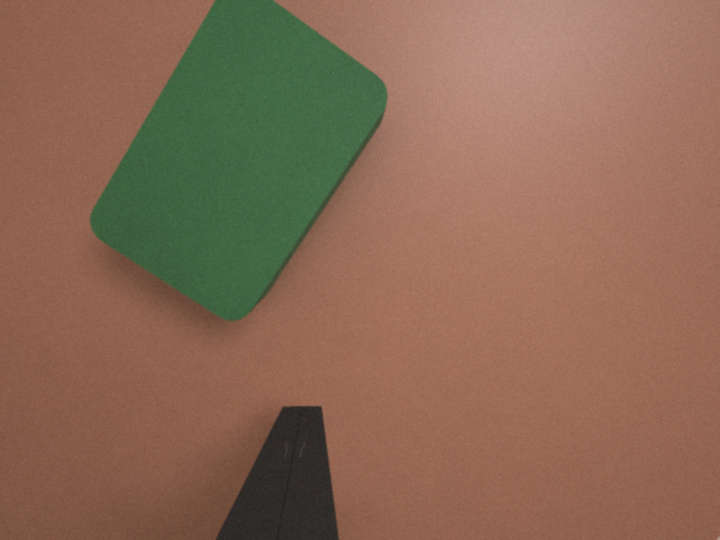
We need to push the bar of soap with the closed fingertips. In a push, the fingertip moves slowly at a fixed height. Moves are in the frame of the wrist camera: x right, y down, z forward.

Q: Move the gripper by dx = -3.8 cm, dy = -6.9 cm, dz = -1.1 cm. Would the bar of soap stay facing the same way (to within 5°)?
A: No.

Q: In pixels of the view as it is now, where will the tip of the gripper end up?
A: [166, 185]
